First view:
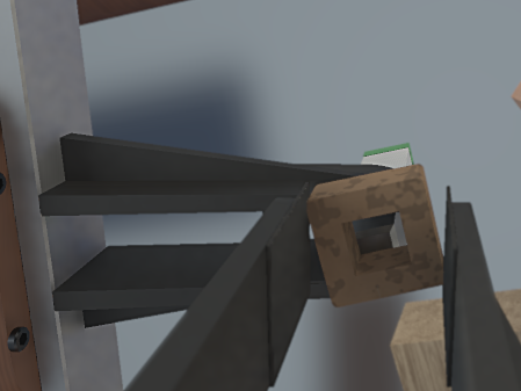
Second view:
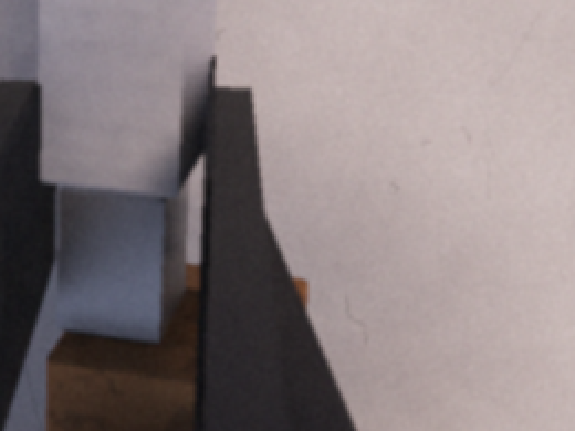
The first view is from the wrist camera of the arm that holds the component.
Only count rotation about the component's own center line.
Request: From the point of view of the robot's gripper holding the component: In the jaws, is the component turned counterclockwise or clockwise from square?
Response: counterclockwise
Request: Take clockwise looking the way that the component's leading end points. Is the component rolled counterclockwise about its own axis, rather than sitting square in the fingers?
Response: yes
